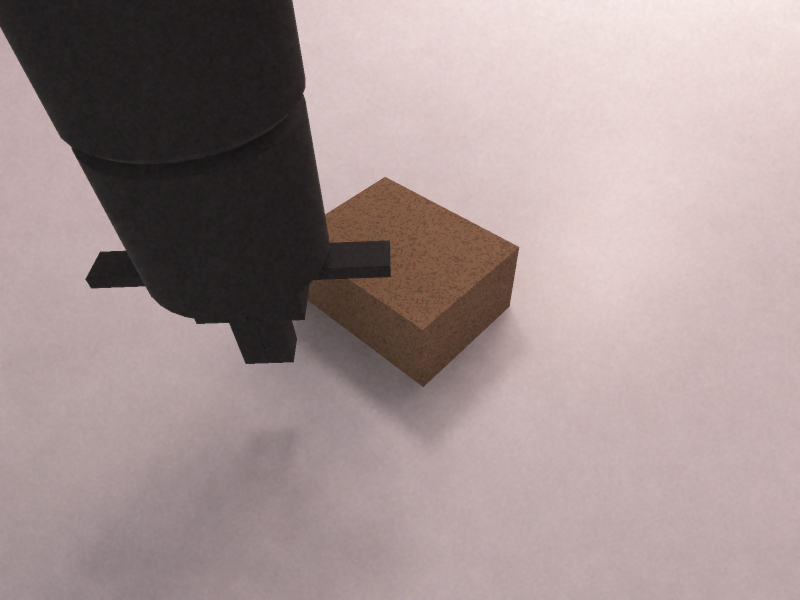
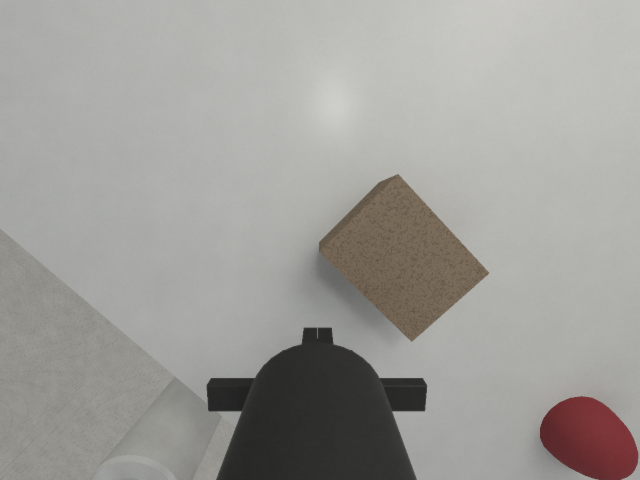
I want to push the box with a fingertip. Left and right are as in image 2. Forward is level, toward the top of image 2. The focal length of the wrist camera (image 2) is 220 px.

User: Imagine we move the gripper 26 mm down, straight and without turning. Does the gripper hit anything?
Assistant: No.
